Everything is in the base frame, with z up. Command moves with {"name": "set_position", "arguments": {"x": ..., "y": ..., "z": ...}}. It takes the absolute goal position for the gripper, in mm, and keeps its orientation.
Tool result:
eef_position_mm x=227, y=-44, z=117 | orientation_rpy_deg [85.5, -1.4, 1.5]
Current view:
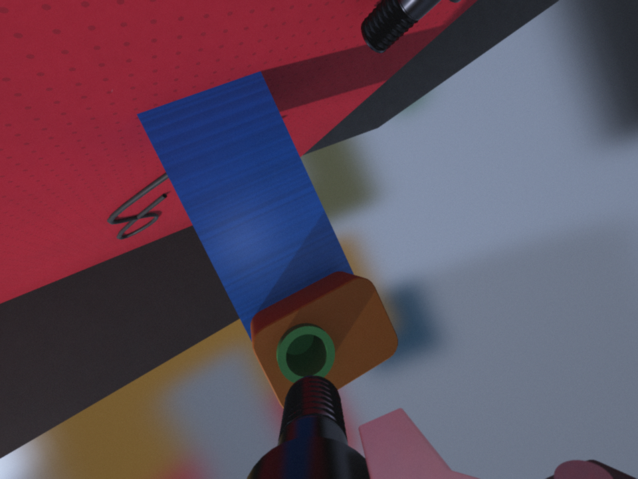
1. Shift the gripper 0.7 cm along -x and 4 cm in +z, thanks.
{"name": "set_position", "arguments": {"x": 220, "y": -44, "z": 157}}

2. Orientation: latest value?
[85.5, -1.4, 1.5]
